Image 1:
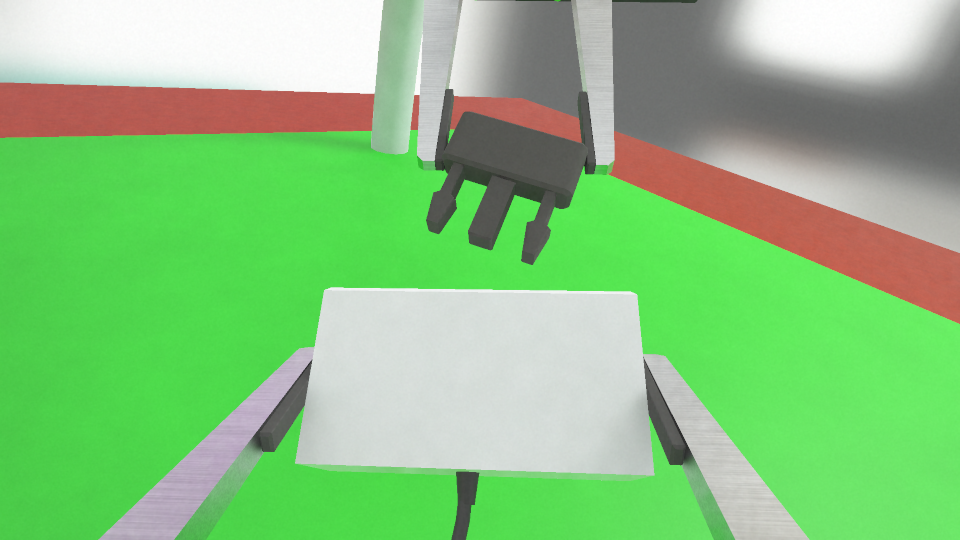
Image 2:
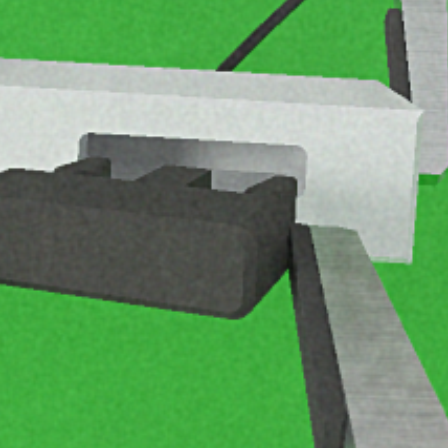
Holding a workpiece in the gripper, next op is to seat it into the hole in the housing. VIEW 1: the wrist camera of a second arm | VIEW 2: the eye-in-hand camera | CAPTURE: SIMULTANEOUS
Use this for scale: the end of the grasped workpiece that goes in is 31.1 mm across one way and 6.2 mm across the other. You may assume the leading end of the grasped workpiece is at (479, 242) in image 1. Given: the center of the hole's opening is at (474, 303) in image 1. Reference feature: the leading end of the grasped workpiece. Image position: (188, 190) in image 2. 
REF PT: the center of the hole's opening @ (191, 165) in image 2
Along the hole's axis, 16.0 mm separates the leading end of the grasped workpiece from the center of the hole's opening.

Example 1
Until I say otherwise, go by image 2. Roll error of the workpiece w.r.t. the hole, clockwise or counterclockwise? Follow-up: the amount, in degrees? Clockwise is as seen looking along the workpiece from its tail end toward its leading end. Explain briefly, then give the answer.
Across its leading end, its midline runs from (188, 214) to (189, 166)
Matched to the hole, that would run from (187, 213) to (190, 166)
So it's rolled about 1° counterclockwise
Answer: counterclockwise, 1°
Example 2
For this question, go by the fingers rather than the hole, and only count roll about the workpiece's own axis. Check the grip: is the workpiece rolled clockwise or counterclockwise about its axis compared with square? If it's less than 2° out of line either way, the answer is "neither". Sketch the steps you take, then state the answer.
Across its leading end, its midline runs from (188, 214) to (189, 166)
Square in the fingers, that would run from (188, 214) to (189, 166)
So it's rolled about 0°
Answer: neither
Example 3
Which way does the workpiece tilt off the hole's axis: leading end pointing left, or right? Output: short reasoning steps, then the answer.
Leading end at (188, 190)
30 mm back along its center line: (98, 244)
If it were straight, that would be at (192, 255)
The difference has a component of 94.9 px left
At about 9.8 px/mm, that's 94.9 / 9.8 = 9.7 mm
Its tail end leans asin(9.7 / 30) = 19° that way, so its leading end points right
Answer: right
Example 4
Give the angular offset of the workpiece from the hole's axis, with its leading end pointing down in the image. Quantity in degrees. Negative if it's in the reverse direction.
1
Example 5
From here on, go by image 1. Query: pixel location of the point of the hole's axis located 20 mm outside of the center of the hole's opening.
(477, 228)
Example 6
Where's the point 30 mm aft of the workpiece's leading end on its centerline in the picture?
(519, 147)
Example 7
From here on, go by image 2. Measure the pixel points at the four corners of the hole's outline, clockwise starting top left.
(79, 132), (308, 146), (304, 199), (76, 185)
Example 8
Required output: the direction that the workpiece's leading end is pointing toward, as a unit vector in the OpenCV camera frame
[0.36, -0.07, 0.93]
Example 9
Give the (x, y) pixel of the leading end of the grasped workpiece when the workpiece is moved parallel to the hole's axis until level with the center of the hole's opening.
(187, 165)
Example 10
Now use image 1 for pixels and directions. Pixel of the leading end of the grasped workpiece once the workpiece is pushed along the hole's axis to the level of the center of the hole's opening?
(477, 303)
